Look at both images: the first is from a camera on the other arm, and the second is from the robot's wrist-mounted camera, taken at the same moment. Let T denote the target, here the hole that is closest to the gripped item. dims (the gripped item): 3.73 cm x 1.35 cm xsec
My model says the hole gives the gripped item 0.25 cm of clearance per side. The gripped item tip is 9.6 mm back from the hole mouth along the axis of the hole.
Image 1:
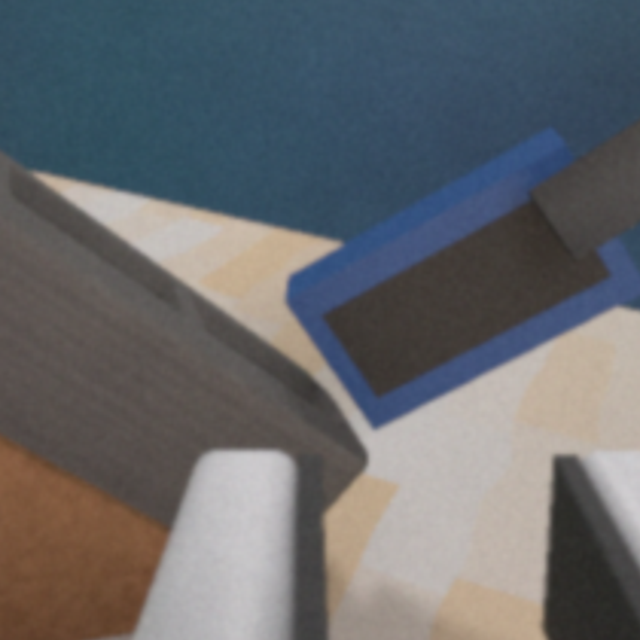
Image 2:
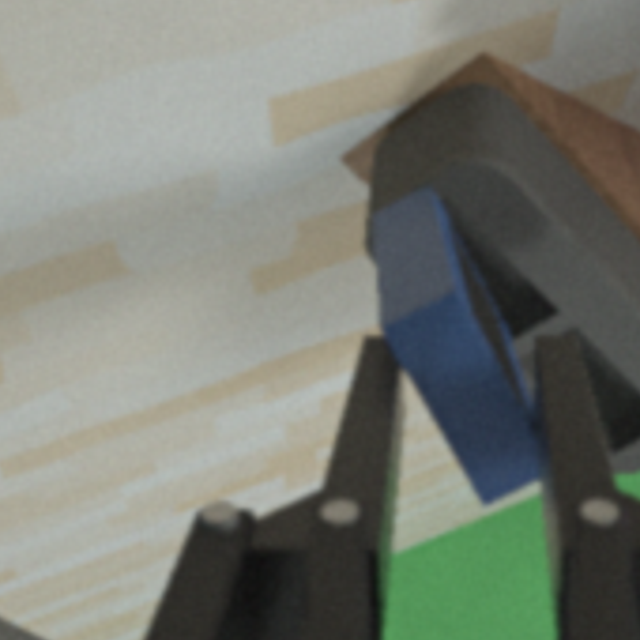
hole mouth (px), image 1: (268, 360)
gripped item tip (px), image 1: (330, 353)
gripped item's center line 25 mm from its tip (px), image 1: (427, 300)
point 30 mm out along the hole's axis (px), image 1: (357, 258)
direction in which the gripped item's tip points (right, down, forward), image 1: [-0.84, 0.50, 0.20]
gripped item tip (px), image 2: (442, 273)
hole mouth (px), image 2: (473, 276)
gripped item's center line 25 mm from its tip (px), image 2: (450, 314)
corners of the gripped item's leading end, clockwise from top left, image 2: (373, 214), (430, 184), (507, 330), (453, 357)
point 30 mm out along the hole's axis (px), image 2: (473, 367)
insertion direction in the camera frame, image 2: [0.00, -0.67, 0.75]
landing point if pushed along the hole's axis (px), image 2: (442, 246)
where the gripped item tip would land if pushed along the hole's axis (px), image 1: (302, 384)
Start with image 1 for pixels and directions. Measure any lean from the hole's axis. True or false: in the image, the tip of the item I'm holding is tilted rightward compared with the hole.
False
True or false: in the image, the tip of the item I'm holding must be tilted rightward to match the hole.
True
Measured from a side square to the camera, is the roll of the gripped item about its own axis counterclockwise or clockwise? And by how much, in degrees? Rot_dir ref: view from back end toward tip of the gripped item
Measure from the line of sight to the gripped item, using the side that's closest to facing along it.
25 degrees counterclockwise
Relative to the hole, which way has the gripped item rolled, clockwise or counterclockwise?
clockwise
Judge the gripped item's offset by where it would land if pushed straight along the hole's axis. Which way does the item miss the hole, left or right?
right
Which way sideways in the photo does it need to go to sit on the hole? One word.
left
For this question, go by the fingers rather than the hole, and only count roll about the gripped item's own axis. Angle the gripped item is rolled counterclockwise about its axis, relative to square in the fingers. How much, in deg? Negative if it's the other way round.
27
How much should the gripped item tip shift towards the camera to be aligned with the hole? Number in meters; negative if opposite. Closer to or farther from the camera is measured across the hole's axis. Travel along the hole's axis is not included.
0.0058
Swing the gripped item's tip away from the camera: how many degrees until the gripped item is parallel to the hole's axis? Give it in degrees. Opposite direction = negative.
-8
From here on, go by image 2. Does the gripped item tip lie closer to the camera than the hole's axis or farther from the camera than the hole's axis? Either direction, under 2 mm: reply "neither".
closer
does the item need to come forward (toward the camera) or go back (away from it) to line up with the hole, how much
back, 8.4 mm
